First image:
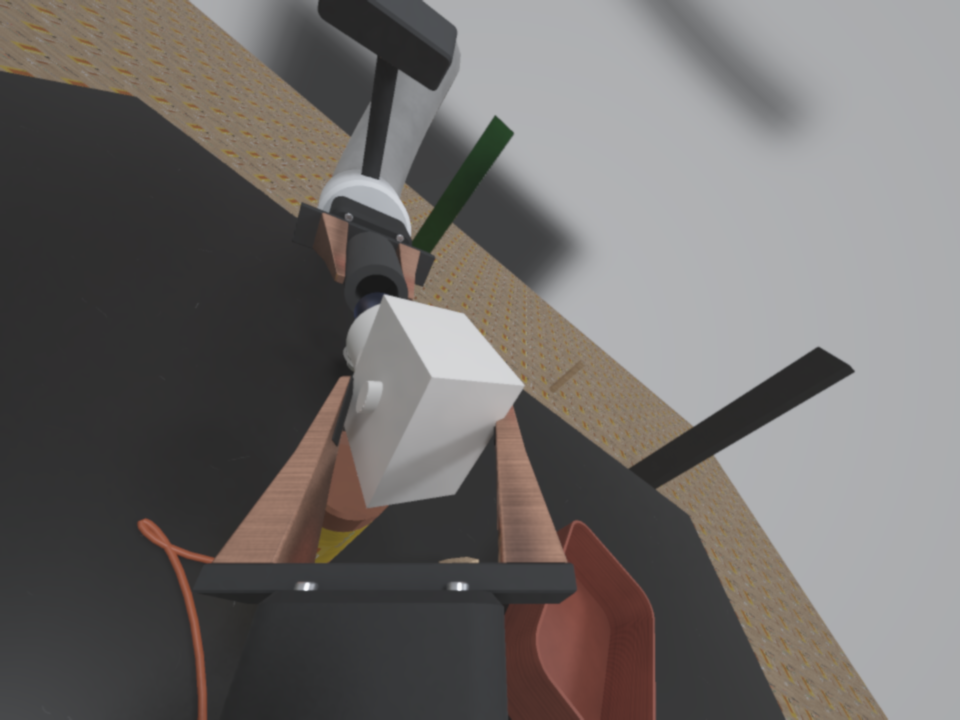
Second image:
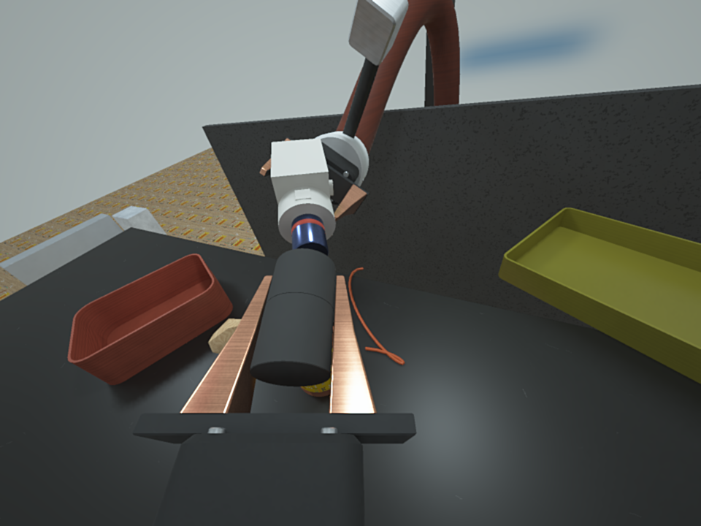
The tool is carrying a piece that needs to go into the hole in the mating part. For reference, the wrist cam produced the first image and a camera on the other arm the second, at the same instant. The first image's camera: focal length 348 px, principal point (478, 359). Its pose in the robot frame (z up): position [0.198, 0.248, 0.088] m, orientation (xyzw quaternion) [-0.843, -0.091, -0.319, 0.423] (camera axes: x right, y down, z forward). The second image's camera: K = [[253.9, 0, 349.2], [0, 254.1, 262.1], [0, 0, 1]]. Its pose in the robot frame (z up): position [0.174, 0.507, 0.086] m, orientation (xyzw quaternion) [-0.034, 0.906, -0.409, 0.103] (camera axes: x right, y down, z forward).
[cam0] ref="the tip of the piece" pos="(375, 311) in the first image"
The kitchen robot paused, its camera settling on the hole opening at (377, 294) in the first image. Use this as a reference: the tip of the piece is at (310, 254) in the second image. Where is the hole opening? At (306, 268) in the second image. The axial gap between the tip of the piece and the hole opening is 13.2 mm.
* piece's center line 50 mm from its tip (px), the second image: (304, 202)
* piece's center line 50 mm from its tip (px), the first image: (408, 374)
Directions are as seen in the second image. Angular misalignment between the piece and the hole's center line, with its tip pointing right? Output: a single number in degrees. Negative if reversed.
10
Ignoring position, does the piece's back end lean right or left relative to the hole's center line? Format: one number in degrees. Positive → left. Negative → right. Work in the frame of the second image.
10
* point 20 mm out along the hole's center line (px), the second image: (310, 242)
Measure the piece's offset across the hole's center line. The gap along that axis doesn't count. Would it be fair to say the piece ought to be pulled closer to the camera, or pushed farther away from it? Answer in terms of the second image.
pulled
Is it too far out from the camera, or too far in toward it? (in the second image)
Too far out from the camera, 2.9 mm.
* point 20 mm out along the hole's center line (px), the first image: (380, 312)
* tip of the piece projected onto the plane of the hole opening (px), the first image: (373, 299)
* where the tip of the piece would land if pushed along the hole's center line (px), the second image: (308, 272)
